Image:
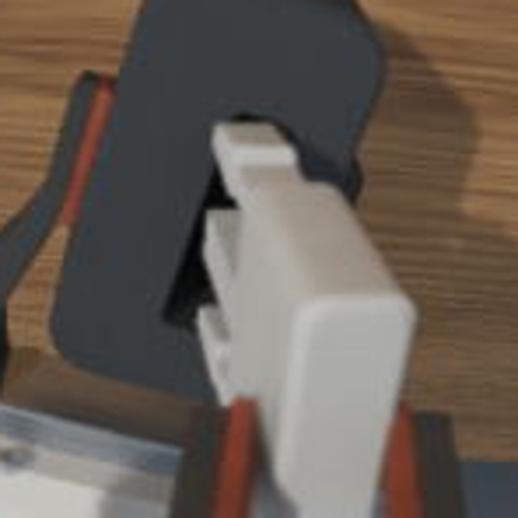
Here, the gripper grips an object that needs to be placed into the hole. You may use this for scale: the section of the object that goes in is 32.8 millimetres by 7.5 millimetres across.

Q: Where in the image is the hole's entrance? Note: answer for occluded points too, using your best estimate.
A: [224, 230]
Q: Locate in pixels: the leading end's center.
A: [234, 230]
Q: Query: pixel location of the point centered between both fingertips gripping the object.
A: [320, 434]
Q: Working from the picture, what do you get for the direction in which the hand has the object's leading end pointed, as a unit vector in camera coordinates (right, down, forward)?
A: [-0.28, -0.49, 0.83]
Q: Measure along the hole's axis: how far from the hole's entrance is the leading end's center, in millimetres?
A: 6 mm
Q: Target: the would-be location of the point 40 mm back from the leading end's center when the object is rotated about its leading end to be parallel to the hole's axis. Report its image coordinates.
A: [249, 425]
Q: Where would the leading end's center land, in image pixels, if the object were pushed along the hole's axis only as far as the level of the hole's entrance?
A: [232, 210]
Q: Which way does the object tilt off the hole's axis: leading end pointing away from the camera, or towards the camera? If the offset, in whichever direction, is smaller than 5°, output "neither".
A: neither
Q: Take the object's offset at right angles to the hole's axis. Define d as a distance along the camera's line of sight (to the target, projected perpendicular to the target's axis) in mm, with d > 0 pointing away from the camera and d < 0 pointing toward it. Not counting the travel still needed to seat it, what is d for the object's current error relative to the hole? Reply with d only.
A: -3
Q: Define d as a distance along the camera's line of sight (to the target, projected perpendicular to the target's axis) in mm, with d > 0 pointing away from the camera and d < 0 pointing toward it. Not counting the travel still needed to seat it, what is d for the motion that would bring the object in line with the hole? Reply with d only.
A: 3
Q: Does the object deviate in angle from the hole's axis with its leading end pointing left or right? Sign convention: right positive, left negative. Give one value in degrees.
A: -9
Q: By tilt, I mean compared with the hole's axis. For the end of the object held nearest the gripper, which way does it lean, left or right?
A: right
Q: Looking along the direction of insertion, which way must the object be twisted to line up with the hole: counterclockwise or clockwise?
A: clockwise
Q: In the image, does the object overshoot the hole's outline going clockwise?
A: No.
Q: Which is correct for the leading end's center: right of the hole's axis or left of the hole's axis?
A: Right
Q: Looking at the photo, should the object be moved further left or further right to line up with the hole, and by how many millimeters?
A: Further left, 1 mm
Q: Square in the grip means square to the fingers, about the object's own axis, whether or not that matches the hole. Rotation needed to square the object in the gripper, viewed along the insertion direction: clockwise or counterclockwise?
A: Counterclockwise
